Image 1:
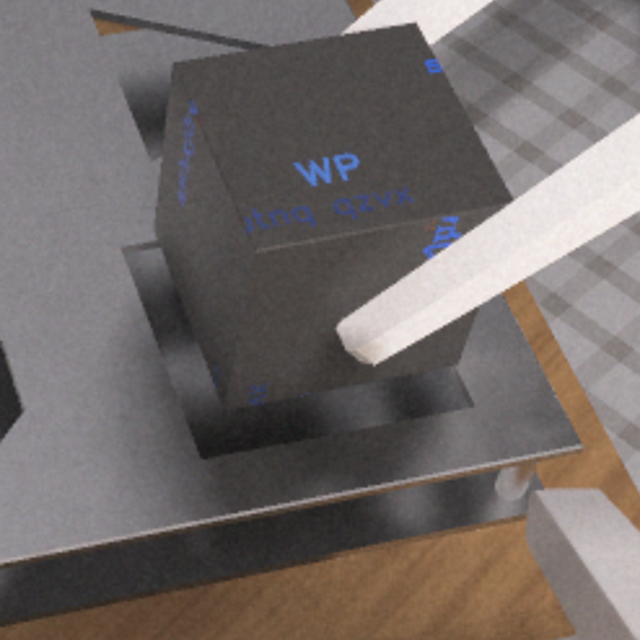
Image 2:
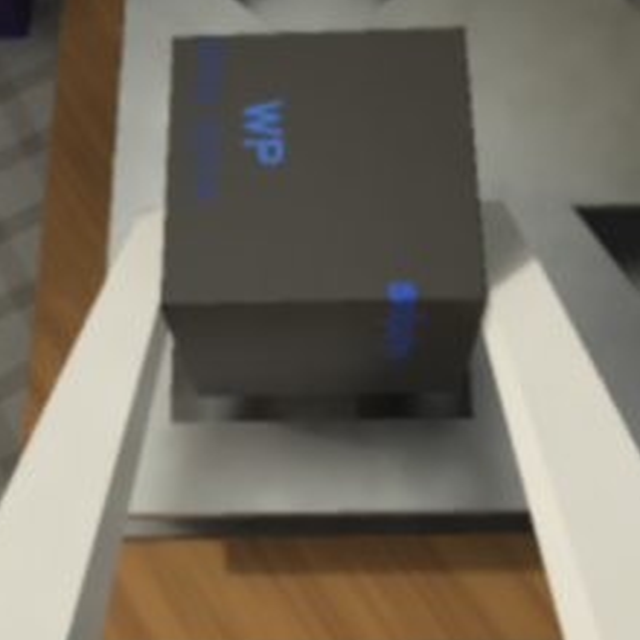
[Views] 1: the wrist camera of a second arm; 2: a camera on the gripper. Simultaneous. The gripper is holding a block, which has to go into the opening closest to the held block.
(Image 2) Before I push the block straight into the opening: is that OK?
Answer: Yes. It's lined up and straight, so slide it straight in.
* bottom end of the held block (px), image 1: [301, 297]
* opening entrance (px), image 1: [292, 324]
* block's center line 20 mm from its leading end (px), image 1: [321, 210]
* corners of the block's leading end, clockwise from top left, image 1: [153, 231], [372, 191], [457, 366], [224, 412]
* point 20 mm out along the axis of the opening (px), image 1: [312, 239]
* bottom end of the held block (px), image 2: [326, 273]
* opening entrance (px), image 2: [318, 279]
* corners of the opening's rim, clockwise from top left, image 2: [180, 154], [454, 148], [474, 418], [169, 422]
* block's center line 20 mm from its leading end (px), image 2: [323, 217]
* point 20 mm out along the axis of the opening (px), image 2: [316, 226]
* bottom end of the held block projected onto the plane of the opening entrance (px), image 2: [326, 285]
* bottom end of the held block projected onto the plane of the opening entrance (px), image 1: [296, 317]
